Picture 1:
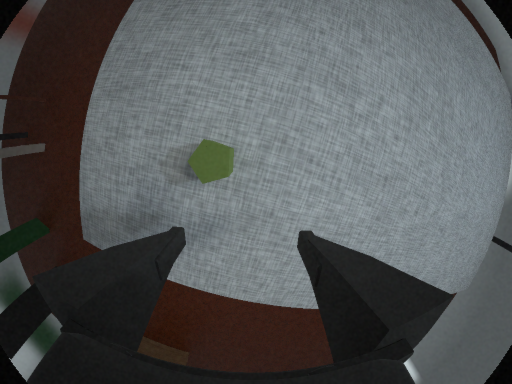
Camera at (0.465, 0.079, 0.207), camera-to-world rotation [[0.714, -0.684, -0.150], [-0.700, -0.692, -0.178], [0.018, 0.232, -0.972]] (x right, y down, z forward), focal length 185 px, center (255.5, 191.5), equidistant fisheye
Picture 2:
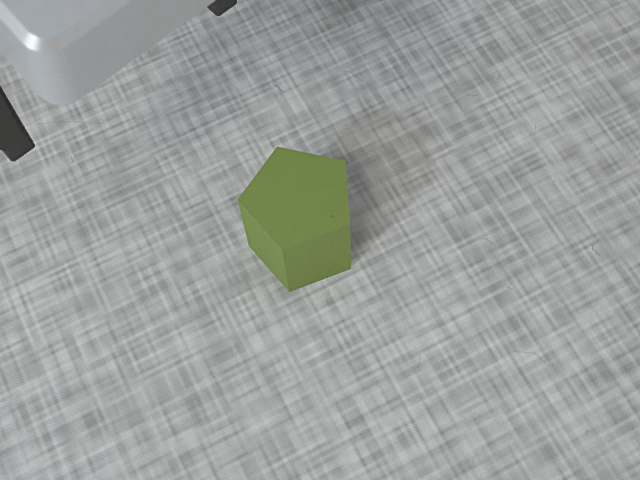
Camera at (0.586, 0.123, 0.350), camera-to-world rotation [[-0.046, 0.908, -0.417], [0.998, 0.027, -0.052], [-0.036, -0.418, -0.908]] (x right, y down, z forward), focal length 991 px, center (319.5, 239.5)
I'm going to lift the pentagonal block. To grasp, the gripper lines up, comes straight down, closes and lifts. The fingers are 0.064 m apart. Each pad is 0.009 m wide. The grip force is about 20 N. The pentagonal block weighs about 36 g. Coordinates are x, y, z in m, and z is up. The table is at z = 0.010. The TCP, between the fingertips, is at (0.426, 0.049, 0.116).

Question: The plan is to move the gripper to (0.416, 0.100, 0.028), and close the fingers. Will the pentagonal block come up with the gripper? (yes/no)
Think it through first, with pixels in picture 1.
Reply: Open fingertips: (173, 169) and (234, 169)
Their height above the table: 0.018 m
Way in: clear.
The fingers overlap it by 0.021 m from their tips.
Width at the pads: 0.033 m
Once gripped, the pads press on it about 20° from head-on.
Weight: about 36 g
Center of mass: (214, 160), 0.009 m horizontally from the middle of where it's gripped
The pads can hold that.
Answer: yes

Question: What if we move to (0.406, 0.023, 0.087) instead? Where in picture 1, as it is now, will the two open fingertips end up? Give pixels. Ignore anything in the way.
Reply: (208, 257) and (290, 258)

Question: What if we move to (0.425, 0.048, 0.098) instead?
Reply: (194, 226) and (291, 229)

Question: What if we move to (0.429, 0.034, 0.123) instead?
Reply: (205, 256) and (319, 257)

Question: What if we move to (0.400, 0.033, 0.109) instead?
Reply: (185, 269) and (280, 273)
